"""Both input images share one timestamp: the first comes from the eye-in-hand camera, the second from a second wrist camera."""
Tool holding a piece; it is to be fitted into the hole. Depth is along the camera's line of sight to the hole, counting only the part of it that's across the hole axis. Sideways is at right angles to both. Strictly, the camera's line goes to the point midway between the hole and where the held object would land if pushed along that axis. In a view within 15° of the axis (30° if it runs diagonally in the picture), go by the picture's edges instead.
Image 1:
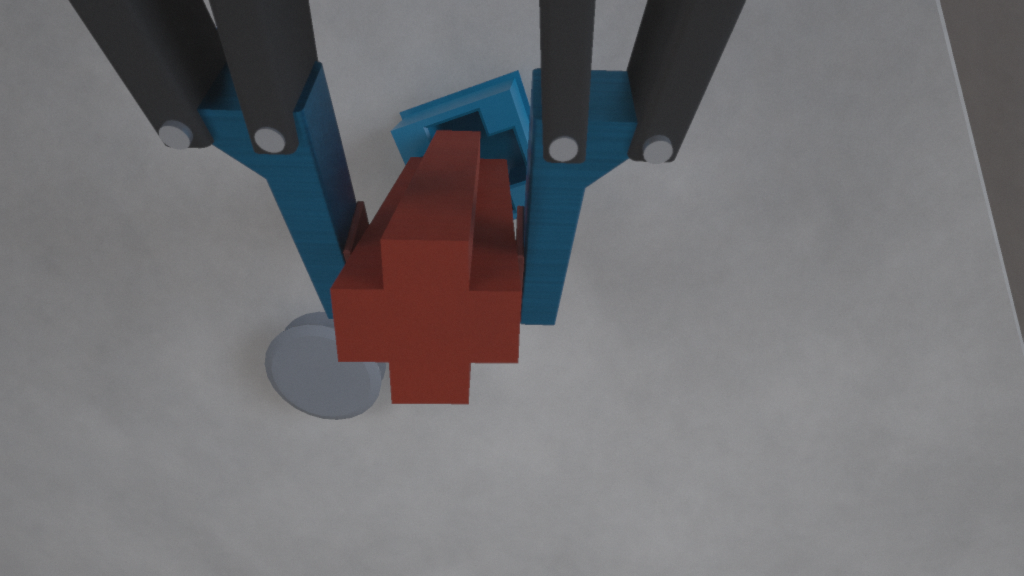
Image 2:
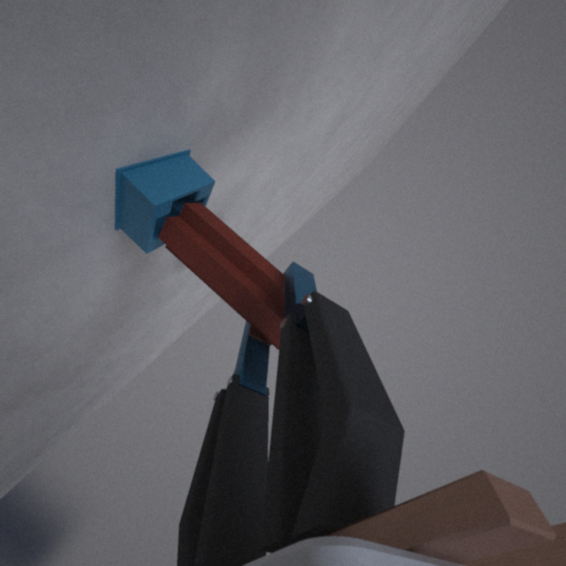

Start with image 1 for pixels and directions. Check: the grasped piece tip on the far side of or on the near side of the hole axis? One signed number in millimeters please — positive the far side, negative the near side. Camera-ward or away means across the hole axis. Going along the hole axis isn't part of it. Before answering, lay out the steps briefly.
Image 1: tip at (458, 179), hole at (471, 171)
Image 2: tip at (183, 225), hole at (180, 217)
Let g be the gap along the axis, d the offset away from image 1's camera, and s the offset to the right in image 1
s ≈ -2.8 mm
In image 1 it looks 4.4 mm out along the axis: 0.33 g + 0.94 d + 0.02 s = 4.4
In image 2 it looks 3.9 mm out along the axis: 0.92 g + 0.39 d - 0.06 s = 3.9
Solving: g = 2.4 mm, d = 3.9 mm
Answer: 3.9
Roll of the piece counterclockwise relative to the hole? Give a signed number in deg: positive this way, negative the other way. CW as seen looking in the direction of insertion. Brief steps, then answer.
Across its tip, its midline runs from (411, 178) to (506, 180)
Matched to the hole, that would run from (415, 194) to (503, 163)
So it's rolled about 21° clockwise
Answer: -21
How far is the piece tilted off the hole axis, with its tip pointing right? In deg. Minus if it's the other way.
-4
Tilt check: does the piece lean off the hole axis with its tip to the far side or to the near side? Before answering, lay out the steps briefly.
If it were straight, the piece would be seen about 20° from end-on
It's seen about 14° from end-on
Its tail end leans 20 - 14 = 6° to the near side, so its tip points to the far side
Answer: Far side
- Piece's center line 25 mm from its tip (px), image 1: (454, 198)
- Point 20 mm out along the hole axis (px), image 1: (463, 190)
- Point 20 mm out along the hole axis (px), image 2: (204, 241)
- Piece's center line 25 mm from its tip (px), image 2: (212, 251)
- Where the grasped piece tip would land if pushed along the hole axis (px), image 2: (180, 222)
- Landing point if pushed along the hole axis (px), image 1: (460, 176)
